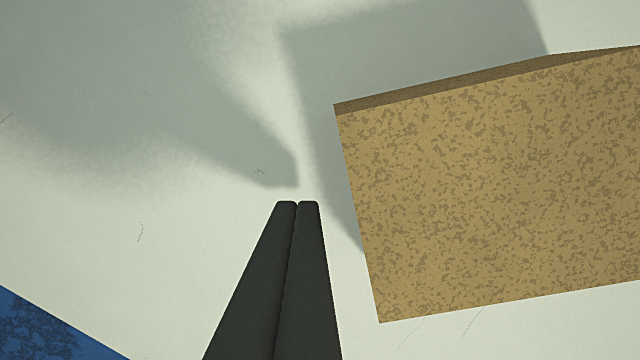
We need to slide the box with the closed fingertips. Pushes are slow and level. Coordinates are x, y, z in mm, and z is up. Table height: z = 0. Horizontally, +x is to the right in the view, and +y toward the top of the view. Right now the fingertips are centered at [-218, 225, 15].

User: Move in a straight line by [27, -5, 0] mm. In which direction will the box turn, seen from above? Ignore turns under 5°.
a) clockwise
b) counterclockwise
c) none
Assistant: b

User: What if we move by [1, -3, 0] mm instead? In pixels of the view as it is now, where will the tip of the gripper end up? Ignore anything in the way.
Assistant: [302, 221]
